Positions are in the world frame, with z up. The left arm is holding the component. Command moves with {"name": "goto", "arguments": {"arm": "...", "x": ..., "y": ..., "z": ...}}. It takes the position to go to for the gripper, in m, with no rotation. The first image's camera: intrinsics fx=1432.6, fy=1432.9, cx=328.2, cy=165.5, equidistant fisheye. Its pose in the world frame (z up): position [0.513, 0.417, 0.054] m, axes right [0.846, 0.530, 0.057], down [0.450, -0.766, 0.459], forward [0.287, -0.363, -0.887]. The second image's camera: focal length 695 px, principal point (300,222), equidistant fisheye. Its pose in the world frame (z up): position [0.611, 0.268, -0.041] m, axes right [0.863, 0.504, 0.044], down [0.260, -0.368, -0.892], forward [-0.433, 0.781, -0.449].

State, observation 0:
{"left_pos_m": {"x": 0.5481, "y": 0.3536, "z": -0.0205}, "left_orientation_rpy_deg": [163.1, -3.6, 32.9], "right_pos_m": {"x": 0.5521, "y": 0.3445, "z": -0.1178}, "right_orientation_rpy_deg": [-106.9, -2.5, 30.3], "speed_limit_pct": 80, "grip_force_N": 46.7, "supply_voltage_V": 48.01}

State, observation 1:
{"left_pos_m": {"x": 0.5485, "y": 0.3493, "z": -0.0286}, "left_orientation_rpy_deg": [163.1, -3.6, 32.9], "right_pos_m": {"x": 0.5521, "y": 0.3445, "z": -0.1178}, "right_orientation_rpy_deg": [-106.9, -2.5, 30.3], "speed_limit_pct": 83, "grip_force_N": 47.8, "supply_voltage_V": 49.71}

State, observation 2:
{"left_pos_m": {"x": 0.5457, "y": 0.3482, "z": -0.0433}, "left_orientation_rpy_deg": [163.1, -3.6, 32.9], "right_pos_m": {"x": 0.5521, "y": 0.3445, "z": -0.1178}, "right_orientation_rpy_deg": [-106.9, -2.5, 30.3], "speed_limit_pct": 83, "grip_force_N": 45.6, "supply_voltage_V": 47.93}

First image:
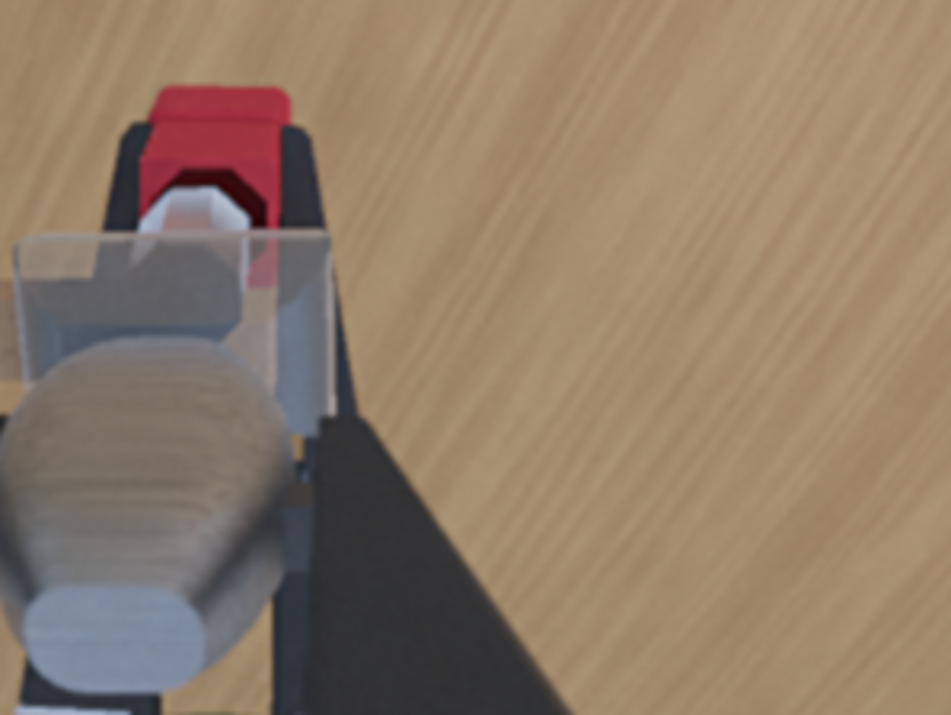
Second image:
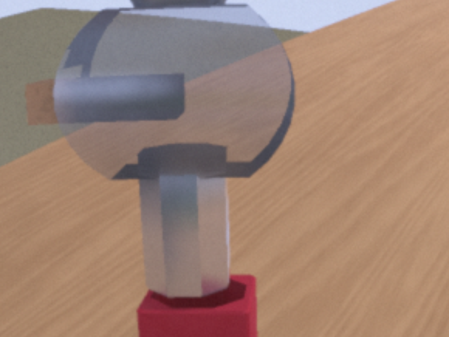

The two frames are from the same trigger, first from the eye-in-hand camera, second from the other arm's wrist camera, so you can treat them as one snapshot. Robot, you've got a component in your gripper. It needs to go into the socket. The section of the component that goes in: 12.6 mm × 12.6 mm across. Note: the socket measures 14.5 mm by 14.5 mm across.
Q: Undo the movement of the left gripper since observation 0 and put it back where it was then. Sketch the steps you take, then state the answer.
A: Now at {"x": 0.5457, "y": 0.3482, "z": -0.0433}
Move by {"x": 0.0024, "y": 0.0054, "z": 0.0228}
x: 0.5457 + 0.0024 = 0.5481
y: 0.3482 + 0.0054 = 0.3536
z: -0.0433 + 0.0228 = -0.0205
So: {"name": "goto", "arguments": {"arm": "left", "x": 0.5481, "y": 0.3536, "z": -0.0205}}
